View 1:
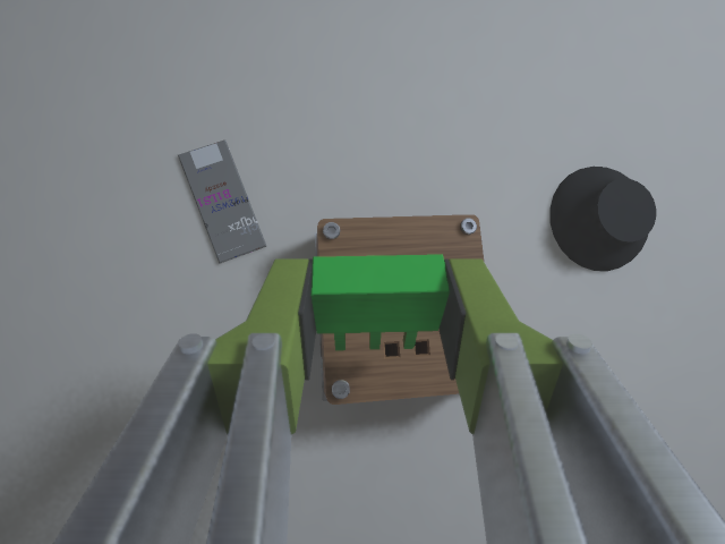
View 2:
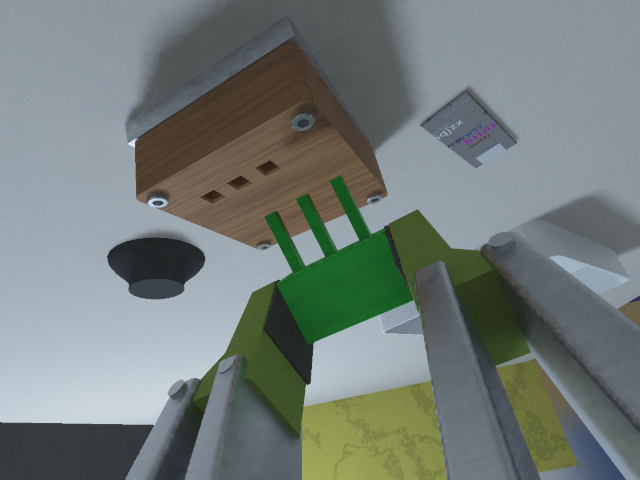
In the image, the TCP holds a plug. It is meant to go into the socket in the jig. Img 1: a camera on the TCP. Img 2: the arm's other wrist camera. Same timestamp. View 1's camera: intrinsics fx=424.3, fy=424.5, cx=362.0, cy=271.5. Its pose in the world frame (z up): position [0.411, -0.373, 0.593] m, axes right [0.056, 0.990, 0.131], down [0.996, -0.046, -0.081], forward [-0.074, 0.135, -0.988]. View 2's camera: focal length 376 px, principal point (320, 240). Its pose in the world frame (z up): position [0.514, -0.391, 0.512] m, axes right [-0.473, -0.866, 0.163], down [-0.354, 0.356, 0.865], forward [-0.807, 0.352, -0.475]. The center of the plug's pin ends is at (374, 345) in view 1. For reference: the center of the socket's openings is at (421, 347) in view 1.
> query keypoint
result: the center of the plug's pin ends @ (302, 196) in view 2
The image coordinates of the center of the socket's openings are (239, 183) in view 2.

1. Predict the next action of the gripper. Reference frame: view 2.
Swing the plug's rear end 16° left and 22° toward the camera, pivoting on its tip. Twist it 4° counterclockwise, as seen from its rear end. Move the plug 1.93 cm left and 0.81 cm away from the camera. Then guide it straight in.
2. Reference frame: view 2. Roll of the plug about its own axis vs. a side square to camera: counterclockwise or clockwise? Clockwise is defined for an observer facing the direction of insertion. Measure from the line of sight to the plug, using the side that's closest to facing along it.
Counterclockwise
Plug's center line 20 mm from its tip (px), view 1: (376, 315)
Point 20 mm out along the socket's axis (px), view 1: (436, 347)
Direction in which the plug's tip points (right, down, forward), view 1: [-0.01, 0.60, 0.80]
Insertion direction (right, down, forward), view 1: [-0.12, 0.19, 0.97]
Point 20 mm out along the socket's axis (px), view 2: (247, 235)
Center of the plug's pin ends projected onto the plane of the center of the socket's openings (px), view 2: (294, 159)
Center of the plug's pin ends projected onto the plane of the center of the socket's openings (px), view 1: (368, 345)
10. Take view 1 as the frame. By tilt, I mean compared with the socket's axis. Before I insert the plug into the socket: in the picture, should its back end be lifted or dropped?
Dropped
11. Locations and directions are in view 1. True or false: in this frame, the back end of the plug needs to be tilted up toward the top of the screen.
False
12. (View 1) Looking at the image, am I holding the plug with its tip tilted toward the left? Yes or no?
No
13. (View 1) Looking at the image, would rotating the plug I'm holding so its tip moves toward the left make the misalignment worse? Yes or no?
No
